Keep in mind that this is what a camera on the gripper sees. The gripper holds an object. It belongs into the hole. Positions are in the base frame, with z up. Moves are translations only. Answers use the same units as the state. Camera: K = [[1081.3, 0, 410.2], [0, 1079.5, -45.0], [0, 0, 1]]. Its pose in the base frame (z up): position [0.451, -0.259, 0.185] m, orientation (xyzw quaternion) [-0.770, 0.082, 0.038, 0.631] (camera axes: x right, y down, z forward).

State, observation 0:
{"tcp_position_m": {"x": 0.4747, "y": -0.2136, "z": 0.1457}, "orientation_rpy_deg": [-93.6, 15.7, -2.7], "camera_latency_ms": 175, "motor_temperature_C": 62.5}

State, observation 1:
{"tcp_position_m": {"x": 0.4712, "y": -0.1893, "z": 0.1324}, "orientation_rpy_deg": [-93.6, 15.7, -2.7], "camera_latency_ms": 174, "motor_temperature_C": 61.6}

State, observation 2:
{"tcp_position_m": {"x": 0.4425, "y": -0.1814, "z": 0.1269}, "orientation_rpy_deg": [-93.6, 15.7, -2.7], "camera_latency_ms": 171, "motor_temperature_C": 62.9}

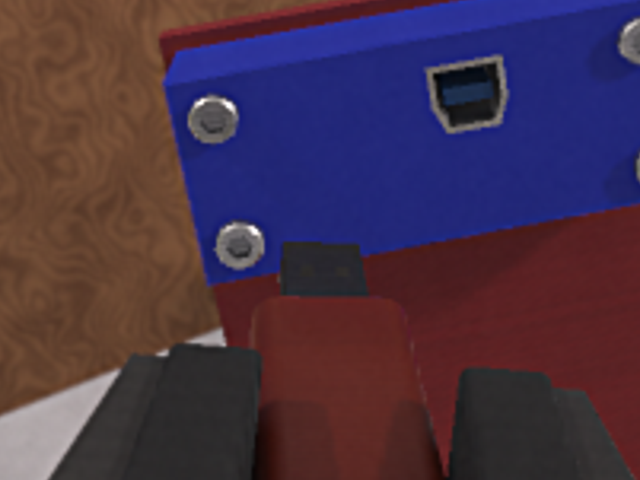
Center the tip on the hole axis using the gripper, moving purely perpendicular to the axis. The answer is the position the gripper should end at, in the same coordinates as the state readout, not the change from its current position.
{"x": 0.4634, "y": -0.1814, "z": 0.1344}

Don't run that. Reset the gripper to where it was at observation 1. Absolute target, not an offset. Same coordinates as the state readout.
{"x": 0.4712, "y": -0.1893, "z": 0.1324}
